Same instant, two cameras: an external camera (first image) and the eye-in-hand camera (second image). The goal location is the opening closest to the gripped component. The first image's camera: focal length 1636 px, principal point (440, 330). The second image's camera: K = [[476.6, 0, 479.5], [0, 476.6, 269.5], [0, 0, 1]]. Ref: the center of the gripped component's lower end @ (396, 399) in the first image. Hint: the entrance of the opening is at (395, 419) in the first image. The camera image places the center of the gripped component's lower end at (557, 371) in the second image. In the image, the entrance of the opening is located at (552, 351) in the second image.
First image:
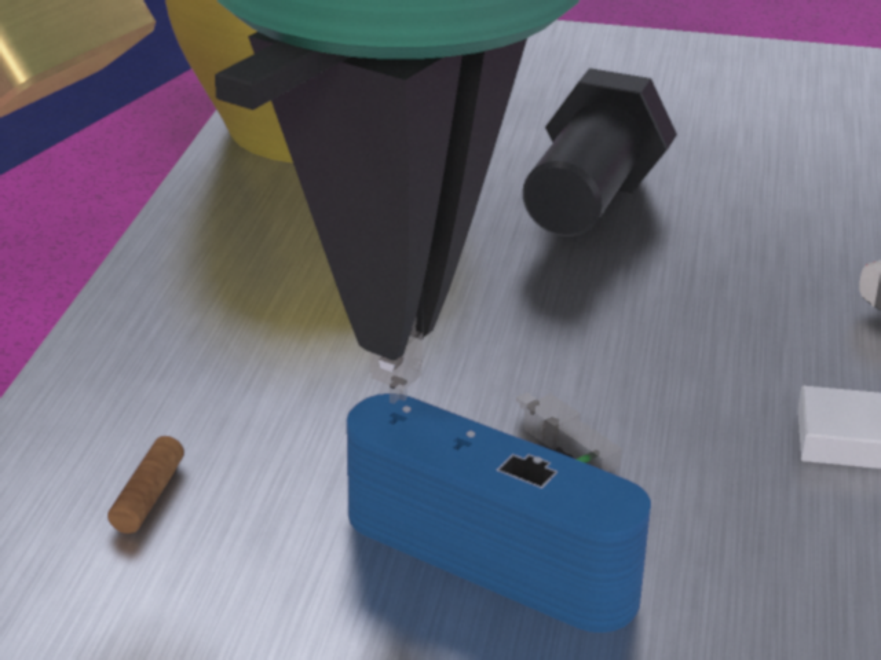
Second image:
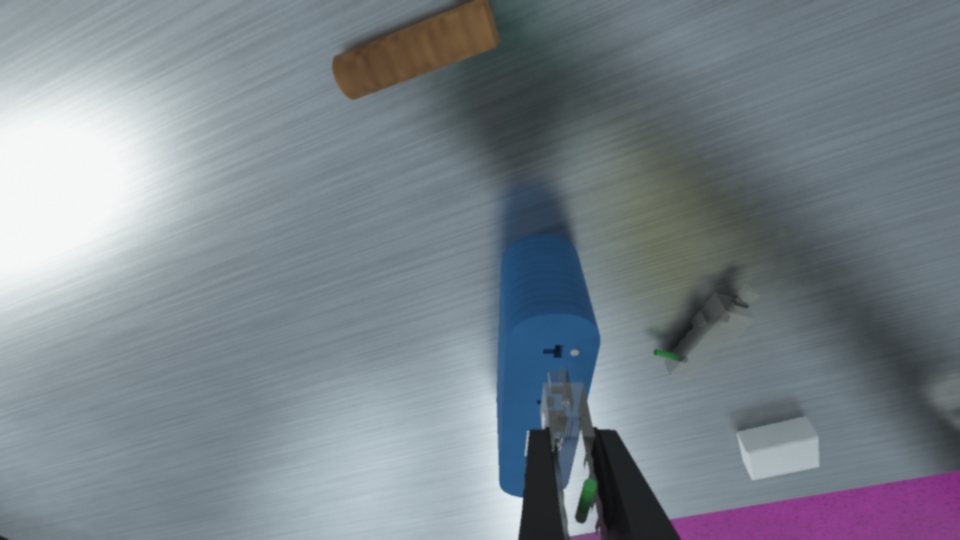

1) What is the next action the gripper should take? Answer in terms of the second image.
It's lined up and straight, so push it straight in.
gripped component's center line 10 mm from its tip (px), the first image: (396, 367)
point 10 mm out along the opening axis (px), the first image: (395, 387)
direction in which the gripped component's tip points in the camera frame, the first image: [-0.02, 0.85, 0.53]
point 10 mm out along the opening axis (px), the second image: (558, 385)
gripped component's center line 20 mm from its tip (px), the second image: (570, 452)
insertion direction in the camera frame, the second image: [0.00, -0.62, 0.78]
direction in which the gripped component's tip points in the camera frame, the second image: [0.00, -0.62, 0.78]
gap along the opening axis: 6.2 mm
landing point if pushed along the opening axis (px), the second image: (553, 351)
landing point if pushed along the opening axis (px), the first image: (396, 419)
